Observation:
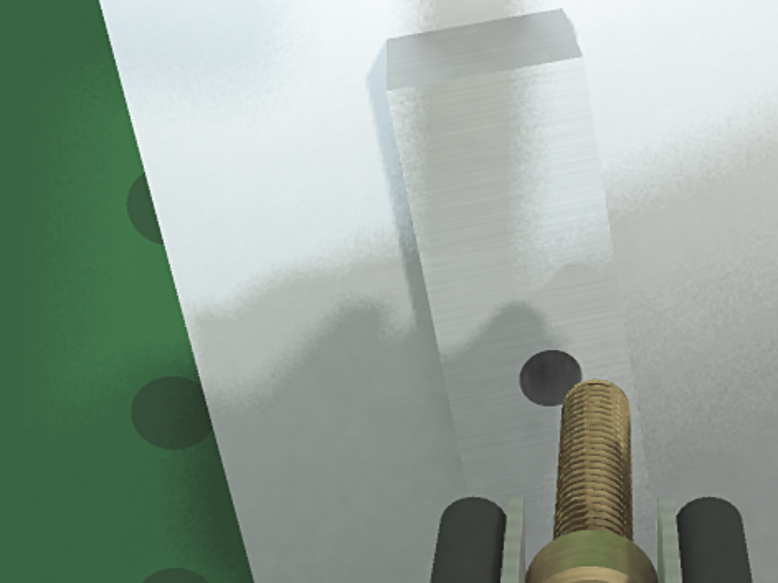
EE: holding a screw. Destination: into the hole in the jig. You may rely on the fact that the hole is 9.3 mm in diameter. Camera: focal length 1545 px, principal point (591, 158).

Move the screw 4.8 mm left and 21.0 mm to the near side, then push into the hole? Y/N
No. That move goes the wrong way. Tilt the screw's tail end 8° right, pivoting on its tip. Move the screw 4.8 mm left and 21.0 mm to the far side. Then push it straight in.

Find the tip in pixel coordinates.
(596, 408)

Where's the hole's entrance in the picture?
(550, 378)

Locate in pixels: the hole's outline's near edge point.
(544, 350)

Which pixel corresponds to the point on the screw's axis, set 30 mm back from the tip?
(592, 562)

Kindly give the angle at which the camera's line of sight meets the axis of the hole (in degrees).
28°

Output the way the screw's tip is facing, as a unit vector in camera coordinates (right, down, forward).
[0.01, -0.33, 0.94]

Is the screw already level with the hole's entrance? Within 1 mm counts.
no

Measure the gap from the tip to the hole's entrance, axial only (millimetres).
48.4 mm

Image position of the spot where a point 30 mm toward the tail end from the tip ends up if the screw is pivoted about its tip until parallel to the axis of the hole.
(635, 561)

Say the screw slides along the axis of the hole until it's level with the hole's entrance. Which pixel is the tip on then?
(553, 243)

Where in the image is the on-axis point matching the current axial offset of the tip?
(591, 570)
